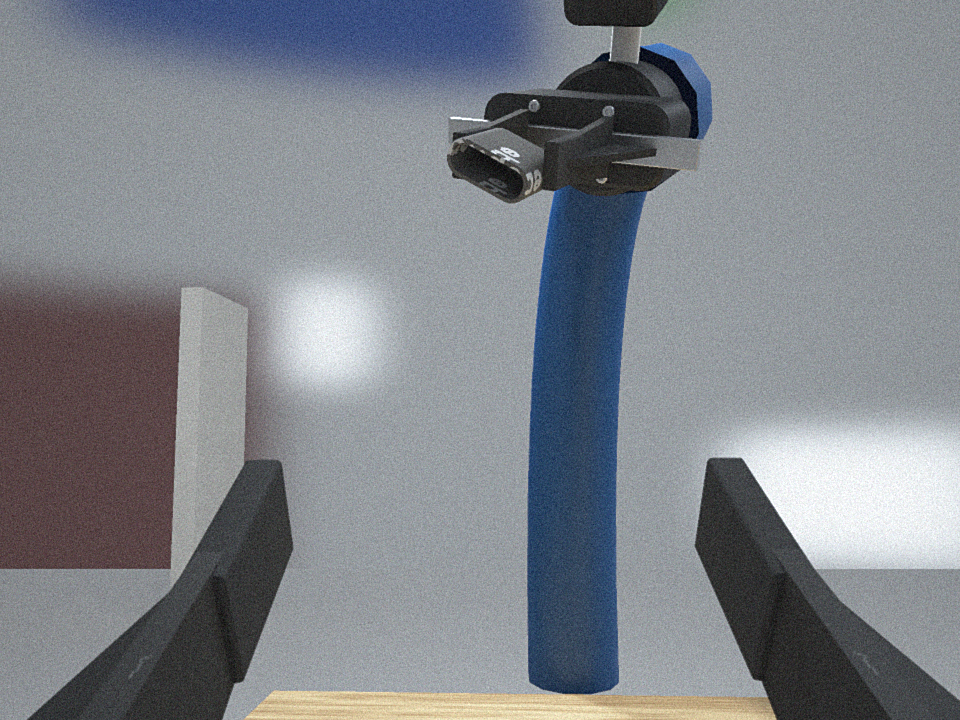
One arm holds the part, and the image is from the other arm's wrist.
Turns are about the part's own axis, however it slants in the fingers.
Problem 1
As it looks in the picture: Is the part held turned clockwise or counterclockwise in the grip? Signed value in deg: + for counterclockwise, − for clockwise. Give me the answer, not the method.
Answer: -21
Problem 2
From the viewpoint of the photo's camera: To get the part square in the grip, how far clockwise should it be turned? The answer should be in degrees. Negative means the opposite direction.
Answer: -21
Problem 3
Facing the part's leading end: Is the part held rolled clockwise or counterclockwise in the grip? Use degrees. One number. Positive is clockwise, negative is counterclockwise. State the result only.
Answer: +21
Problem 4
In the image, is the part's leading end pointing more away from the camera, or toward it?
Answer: Toward
